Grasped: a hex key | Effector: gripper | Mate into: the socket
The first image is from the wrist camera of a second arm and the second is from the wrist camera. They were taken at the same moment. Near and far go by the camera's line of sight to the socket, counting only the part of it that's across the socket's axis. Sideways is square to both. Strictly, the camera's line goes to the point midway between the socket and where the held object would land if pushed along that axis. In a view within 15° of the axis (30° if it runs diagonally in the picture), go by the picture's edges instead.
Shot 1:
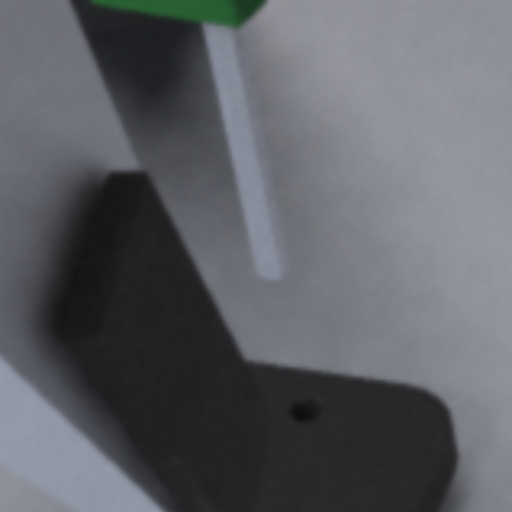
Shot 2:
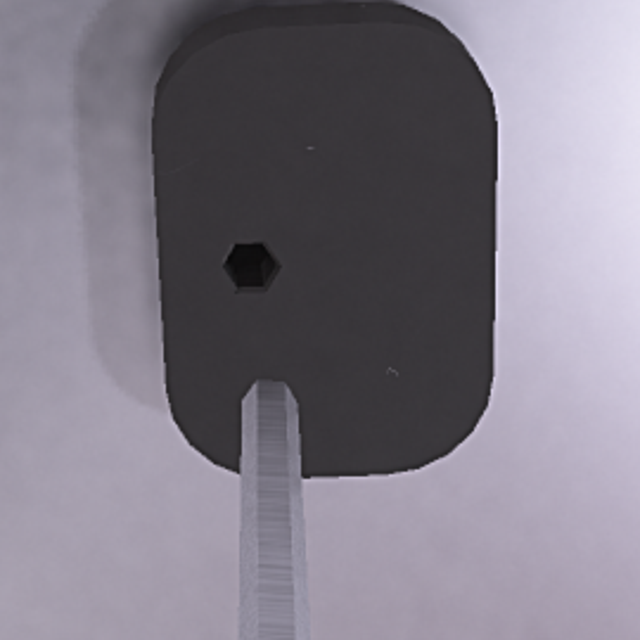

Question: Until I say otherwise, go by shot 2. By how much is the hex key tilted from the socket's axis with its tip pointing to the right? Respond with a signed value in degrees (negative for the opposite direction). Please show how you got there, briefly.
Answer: Tip at (269, 400)
20 mm back along its center line: (273, 561)
If it were straight, that would be at (291, 568)
The difference has a component of 17.9 px to the left
At about 16.4 px/mm, that's 17.9 / 16.4 = 1.1 mm
Its tail end leans asin(1.1 / 20) = 3° that way, so its tip points to the right
Answer: 3

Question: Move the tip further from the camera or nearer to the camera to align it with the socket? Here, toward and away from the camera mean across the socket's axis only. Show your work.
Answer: Shot 2: tip at (269, 400), socket at (249, 267)
Shot 1: tip at (273, 273), socket at (306, 409)
Let g be the gap along the axis, d the offset away from shot 2's camera, and s the offset to the right in shot 2
s ≈ 0.2 mm
In shot 2 it looks 9.9 mm out along the axis: 0.42 g + 0.91 d = 9.9
In shot 1 it looks 18.2 mm out along the axis: 0.75 g + 0.31 d - 0.59 s = 18.2
Solving: g = 24.6 mm, d = -0.5 mm
Answer: Further

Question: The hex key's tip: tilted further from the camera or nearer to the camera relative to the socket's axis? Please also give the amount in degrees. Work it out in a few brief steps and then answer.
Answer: Tip at (269, 400)
20 mm back along its center line: (273, 561)
If it were straight, that would be at (291, 568)
The difference has a component of 7.8 px nearer to the camera
At about 14.0 px/mm, that's 7.8 / 14.0 = 0.6 mm
Its tail end leans asin(0.6 / 20) = 2° that way, so its tip points further from the camera
Answer: Further, 2°
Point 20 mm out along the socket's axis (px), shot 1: (276, 300)
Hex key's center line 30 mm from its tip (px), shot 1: (228, 57)
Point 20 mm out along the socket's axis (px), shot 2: (263, 377)
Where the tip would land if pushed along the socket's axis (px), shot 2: (251, 259)
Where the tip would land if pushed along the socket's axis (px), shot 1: (310, 410)

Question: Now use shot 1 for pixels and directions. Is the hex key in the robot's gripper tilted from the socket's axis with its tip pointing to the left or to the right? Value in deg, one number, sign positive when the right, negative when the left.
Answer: -3
